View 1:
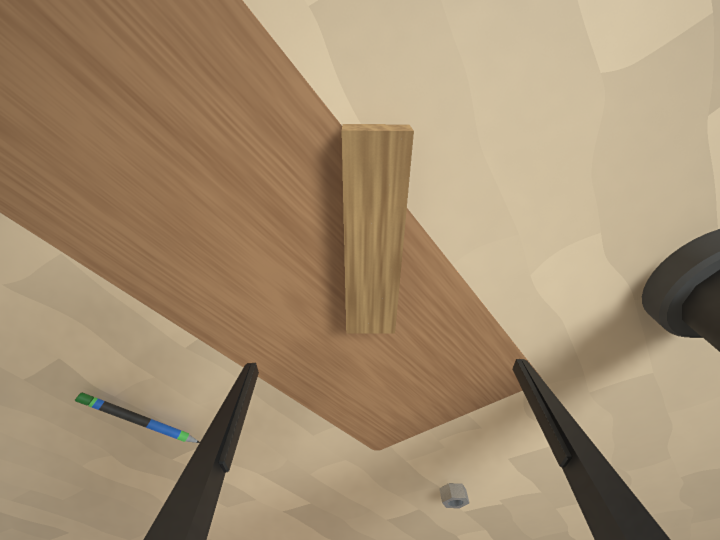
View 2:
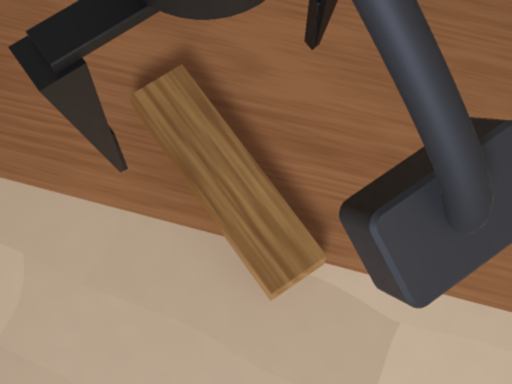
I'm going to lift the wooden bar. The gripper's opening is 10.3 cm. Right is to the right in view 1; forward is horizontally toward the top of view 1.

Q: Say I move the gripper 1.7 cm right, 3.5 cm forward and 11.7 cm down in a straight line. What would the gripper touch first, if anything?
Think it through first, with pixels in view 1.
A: Path of the gripper's tip: (385, 365) to (401, 181)
Height above the table: 11.0 cm to -0.7 cm
After 11.7 cm, a finger hits the table at (484, 182).
Answer: The table
